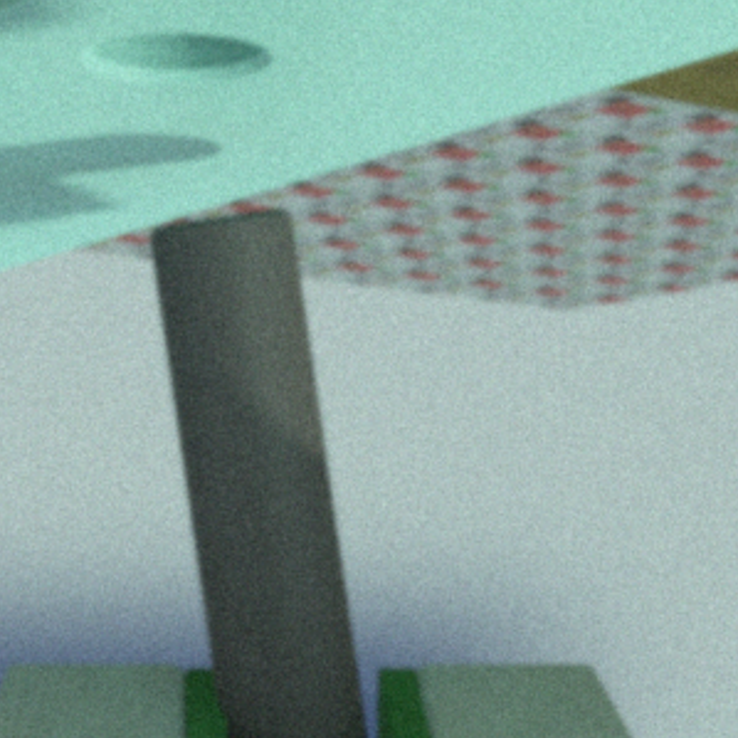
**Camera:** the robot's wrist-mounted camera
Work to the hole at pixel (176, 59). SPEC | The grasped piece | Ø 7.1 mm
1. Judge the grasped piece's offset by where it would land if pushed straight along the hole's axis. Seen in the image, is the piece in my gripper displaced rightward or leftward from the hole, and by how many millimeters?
Rightward, 2.0 mm

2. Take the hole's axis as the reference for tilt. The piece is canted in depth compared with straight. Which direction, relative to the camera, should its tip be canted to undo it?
Away from the camera

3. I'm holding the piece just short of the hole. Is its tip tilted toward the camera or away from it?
Toward the camera.

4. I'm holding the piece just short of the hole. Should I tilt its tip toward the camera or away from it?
Away from the camera.

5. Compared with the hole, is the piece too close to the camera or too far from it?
Too far

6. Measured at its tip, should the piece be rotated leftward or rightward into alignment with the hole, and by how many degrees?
Rightward, 8.3°

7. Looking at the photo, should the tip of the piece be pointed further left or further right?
It should be pointed further right.
